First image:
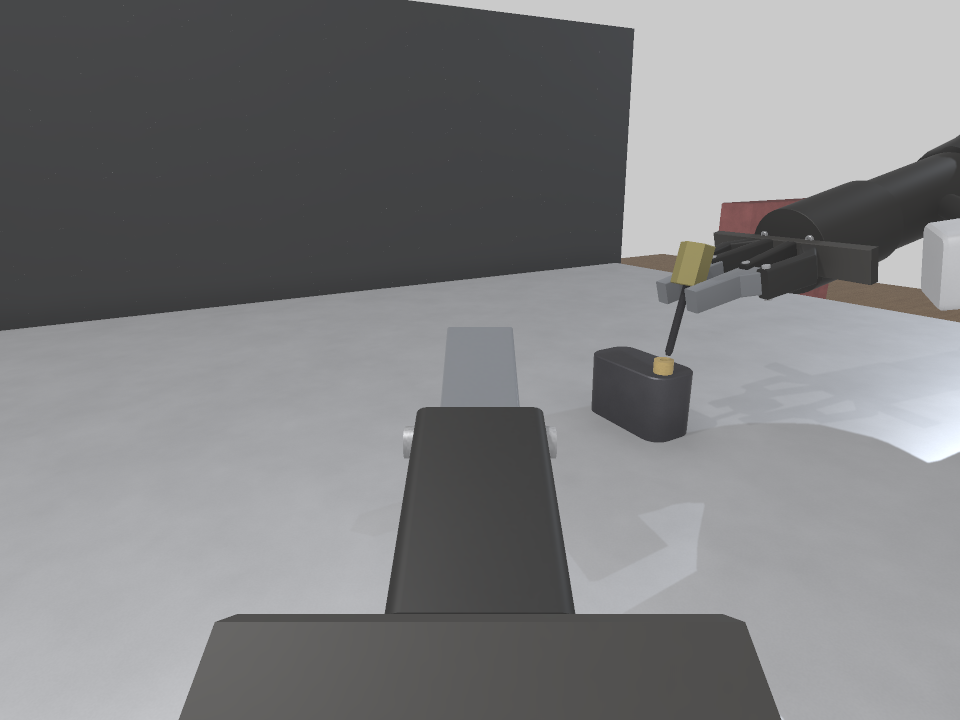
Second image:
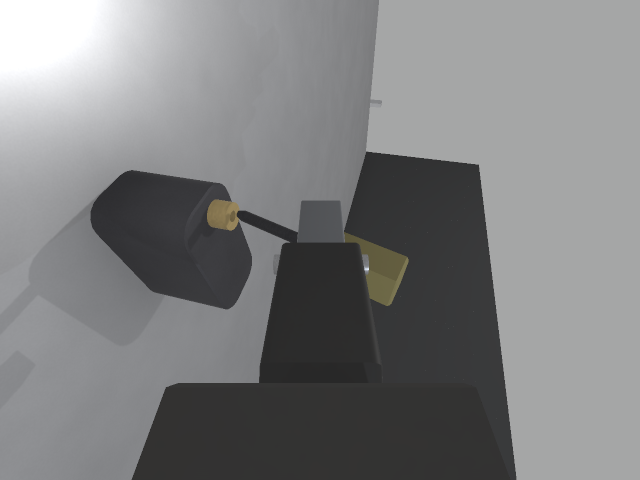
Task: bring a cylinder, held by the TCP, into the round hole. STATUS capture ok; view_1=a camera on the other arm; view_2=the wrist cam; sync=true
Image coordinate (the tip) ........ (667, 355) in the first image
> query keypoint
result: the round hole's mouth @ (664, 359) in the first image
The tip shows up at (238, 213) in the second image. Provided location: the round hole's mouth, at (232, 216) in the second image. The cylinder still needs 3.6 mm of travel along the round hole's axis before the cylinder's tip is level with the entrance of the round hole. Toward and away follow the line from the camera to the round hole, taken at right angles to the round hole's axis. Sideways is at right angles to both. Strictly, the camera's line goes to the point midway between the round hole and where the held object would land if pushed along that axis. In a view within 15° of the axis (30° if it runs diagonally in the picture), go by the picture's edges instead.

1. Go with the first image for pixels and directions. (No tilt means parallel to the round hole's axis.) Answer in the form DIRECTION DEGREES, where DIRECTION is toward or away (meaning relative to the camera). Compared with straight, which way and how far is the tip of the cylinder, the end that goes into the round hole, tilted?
toward 11.1
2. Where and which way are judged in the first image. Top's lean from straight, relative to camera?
11.1° away from the camera.
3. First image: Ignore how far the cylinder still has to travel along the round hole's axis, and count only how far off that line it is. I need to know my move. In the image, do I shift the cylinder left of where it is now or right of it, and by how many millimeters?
Left of it, 2.0 mm
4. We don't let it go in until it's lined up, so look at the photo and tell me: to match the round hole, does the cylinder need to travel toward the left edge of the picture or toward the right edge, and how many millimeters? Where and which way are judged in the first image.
Toward the left edge, 2.0 mm
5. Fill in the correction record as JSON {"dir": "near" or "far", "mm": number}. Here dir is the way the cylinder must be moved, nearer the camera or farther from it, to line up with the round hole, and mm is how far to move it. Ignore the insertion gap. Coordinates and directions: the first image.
{"dir": "far", "mm": 1.6}
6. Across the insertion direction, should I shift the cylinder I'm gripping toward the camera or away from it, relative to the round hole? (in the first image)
I should shift it away from the camera.
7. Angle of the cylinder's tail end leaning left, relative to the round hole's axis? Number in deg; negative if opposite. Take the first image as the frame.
-9.3
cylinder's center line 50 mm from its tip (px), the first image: (689, 276)
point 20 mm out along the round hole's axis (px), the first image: (666, 329)
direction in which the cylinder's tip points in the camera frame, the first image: [-0.19, 0.96, 0.19]
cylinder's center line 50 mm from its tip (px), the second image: (347, 260)
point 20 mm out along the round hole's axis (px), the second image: (277, 224)
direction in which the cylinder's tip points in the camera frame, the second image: [-0.87, -0.36, 0.33]
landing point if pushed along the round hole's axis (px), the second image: (231, 212)
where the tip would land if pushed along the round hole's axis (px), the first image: (667, 360)
